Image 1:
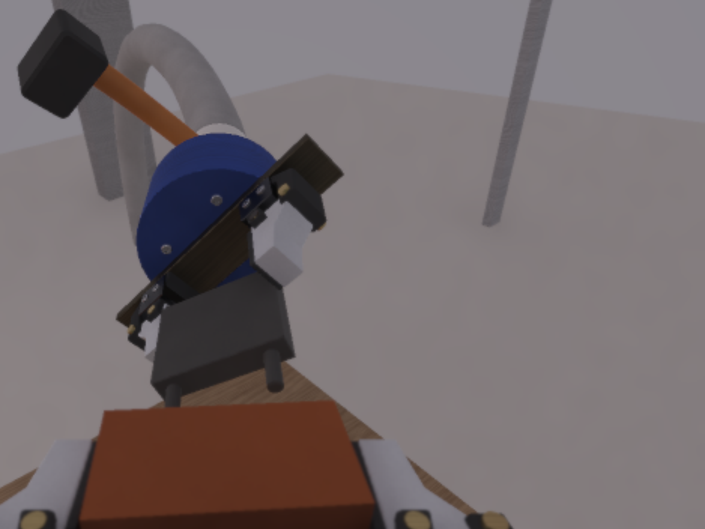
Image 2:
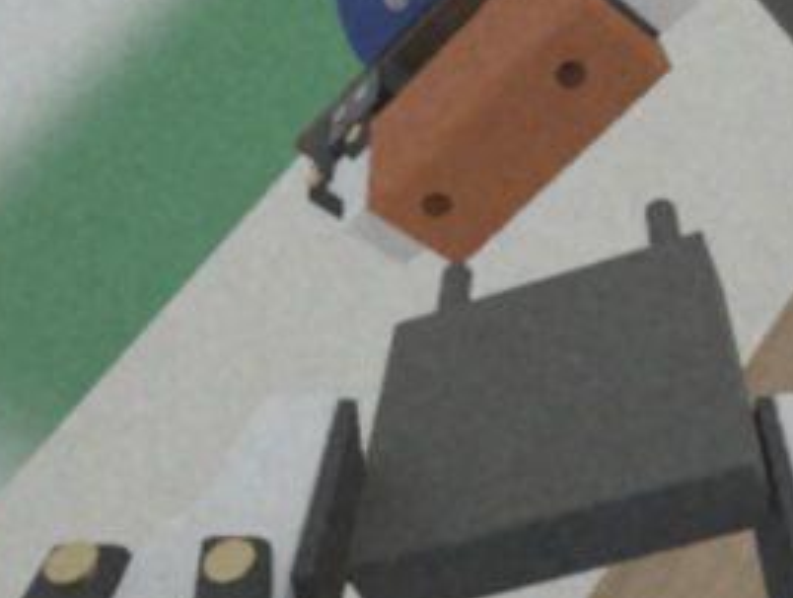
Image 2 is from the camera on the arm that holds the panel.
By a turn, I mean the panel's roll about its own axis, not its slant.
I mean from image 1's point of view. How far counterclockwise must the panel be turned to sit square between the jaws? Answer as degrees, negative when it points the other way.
21

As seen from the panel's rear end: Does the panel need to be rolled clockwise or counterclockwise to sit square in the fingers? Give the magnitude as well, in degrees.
Clockwise, 21°

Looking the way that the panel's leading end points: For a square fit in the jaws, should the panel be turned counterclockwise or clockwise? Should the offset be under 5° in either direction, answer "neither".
Clockwise

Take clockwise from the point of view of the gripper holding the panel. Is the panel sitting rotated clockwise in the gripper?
No
